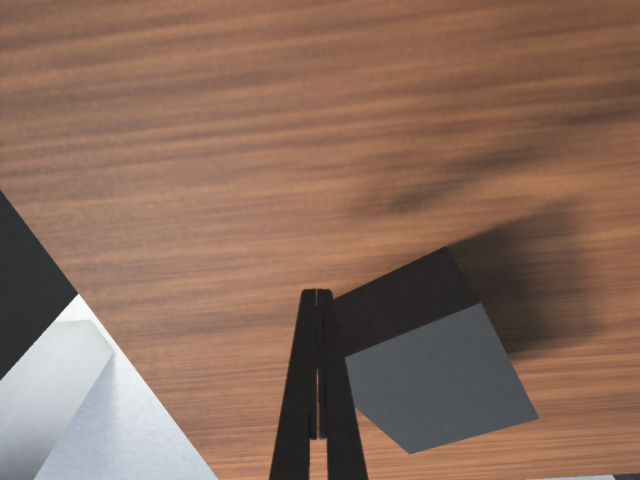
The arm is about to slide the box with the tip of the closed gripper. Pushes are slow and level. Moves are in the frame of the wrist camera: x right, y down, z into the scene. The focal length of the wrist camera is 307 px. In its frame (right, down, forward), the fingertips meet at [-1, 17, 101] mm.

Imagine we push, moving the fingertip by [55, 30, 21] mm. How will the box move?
It slides, and turns clockwise by about 20° (seen from above).
